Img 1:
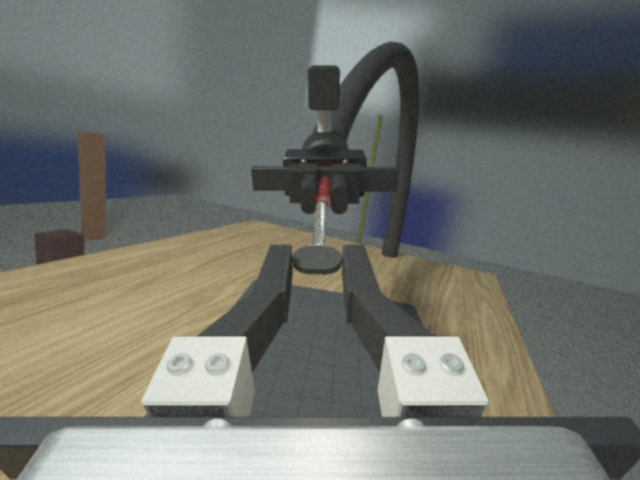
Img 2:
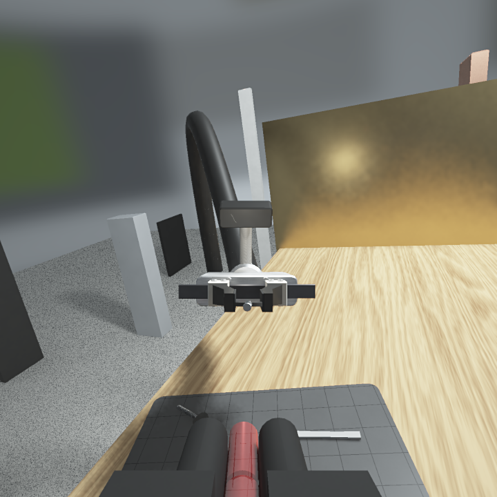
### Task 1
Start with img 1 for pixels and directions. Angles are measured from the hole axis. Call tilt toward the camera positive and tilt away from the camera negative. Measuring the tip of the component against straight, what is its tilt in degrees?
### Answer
+7.7°

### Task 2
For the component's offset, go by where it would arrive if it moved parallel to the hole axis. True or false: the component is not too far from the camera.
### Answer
True

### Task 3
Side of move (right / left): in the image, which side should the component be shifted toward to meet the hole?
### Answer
Right

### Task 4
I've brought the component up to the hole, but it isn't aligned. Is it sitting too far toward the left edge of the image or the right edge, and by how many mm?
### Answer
The left edge, 1.5 mm
